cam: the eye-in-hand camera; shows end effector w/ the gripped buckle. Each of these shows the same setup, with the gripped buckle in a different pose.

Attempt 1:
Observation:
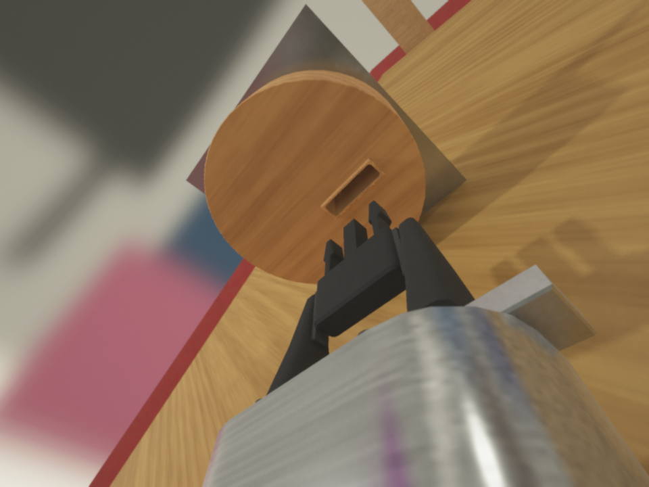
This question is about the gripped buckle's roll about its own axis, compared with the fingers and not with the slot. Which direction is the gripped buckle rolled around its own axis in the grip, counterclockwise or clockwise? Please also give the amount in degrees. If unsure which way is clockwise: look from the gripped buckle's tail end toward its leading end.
0°

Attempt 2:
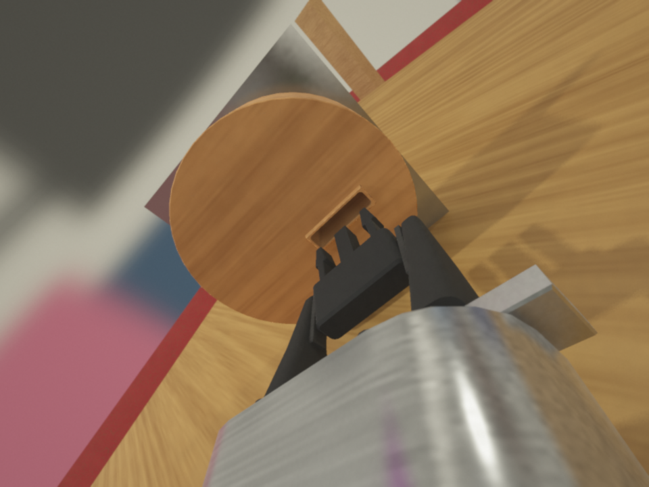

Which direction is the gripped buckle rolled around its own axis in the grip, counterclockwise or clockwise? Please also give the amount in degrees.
4° clockwise

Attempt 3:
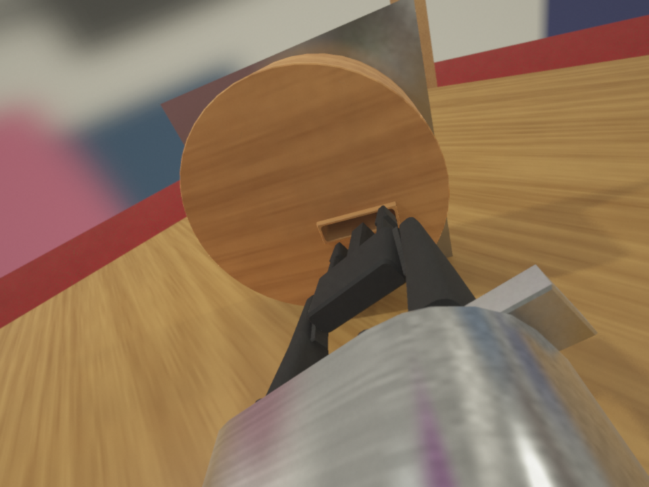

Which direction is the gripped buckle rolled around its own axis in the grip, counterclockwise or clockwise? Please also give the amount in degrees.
0°
